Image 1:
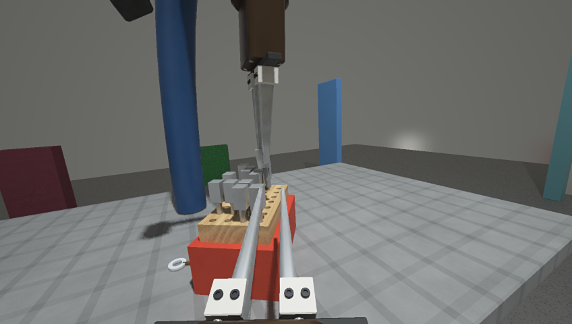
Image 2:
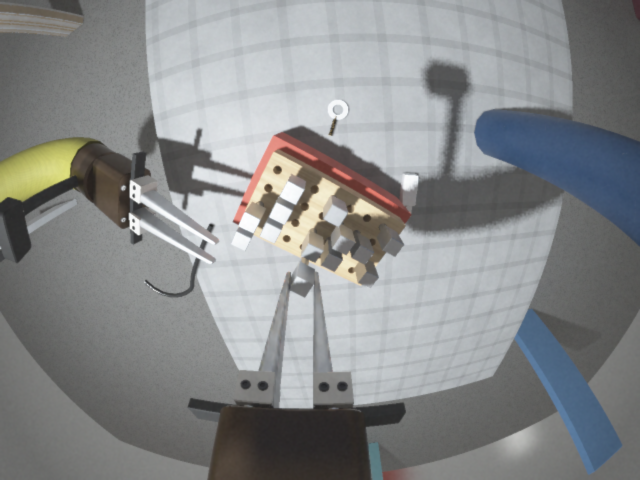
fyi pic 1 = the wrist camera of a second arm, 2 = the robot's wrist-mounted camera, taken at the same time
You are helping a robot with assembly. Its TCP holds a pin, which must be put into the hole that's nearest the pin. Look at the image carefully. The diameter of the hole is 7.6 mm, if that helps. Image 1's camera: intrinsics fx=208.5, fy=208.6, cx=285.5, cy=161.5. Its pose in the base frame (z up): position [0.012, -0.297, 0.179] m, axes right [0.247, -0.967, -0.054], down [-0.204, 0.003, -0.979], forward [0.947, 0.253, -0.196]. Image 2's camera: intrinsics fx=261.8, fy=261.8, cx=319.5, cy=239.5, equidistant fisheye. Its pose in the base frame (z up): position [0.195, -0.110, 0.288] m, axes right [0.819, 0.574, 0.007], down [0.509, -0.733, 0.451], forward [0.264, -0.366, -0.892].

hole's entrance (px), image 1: (270, 201)
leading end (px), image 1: (269, 188)
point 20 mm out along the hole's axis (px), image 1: (269, 186)
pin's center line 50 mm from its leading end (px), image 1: (261, 150)
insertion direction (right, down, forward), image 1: [0.05, 0.98, 0.20]
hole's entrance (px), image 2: (303, 247)
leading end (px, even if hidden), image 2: (305, 256)
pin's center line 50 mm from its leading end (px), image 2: (301, 285)
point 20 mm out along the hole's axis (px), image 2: (302, 258)
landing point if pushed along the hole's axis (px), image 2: (306, 246)
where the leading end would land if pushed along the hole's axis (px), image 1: (270, 201)
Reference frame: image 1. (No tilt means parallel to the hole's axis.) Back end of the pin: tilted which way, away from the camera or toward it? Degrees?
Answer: Toward the camera, 3°
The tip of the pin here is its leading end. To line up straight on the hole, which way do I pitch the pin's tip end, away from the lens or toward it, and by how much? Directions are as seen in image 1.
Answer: Toward the lens, 3°
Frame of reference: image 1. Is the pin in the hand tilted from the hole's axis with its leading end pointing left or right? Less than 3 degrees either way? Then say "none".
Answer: right
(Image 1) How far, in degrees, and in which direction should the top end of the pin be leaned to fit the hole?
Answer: 7° to the right
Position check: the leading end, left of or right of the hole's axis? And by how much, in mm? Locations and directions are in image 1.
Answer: left, 0.8 mm
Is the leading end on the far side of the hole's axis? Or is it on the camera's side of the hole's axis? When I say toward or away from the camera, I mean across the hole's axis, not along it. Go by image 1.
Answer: far side
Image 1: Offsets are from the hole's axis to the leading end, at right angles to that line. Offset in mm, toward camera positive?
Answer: -2.1 mm
